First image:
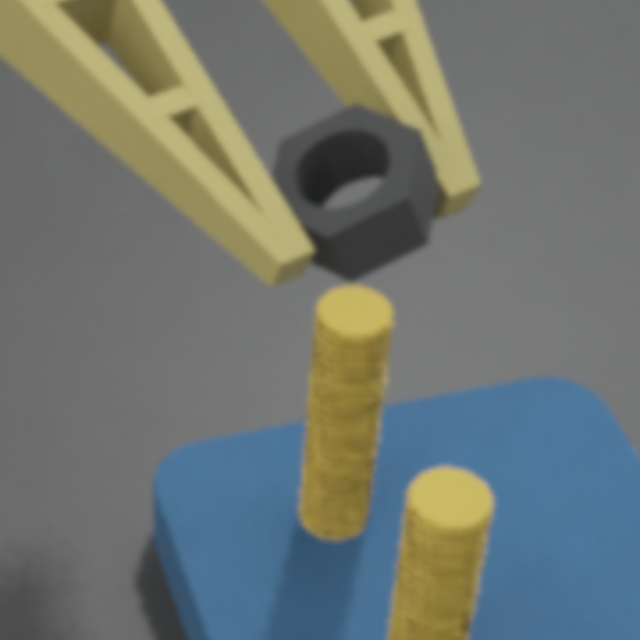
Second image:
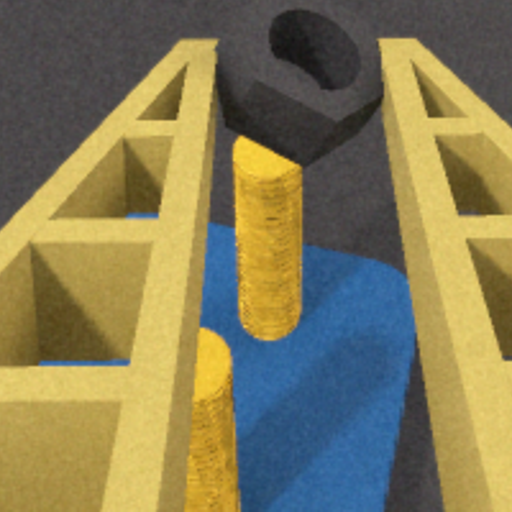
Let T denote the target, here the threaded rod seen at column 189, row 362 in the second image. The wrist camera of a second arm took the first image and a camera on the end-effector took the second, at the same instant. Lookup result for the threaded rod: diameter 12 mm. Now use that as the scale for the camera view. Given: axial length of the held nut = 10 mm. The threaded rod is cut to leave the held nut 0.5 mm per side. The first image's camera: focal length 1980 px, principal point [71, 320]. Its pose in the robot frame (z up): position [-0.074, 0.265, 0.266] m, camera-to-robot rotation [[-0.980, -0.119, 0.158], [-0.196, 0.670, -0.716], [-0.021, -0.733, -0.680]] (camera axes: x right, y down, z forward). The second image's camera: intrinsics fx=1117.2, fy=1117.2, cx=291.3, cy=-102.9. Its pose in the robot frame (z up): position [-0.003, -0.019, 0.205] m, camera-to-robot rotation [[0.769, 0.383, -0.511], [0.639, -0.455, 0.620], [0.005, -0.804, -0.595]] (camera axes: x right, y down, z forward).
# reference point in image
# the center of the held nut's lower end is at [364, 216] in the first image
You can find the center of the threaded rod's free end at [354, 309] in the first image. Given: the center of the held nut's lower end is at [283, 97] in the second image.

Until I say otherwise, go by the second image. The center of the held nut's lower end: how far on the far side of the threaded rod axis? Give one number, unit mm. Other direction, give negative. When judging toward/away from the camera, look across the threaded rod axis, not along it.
15
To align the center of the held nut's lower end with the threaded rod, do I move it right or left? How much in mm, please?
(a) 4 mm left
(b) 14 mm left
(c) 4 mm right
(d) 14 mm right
b
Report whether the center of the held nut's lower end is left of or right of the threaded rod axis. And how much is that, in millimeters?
Right, 14 mm
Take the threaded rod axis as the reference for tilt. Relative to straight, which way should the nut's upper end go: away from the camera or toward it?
Its upper end should go away from the camera.
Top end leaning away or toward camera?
toward
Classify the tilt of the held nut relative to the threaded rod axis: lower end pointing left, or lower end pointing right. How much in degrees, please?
Left, 23°
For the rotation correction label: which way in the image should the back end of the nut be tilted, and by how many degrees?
Left, 23°
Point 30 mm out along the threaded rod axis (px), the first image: [371, 154]
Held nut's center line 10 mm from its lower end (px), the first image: [342, 169]
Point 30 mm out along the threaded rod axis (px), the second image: [177, 226]
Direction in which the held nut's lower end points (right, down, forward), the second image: [-0.40, 0.70, 0.59]
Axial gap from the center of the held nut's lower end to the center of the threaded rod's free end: 36 mm
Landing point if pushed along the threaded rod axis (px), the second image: [283, 262]
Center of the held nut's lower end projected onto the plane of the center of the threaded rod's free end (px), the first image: [344, 405]
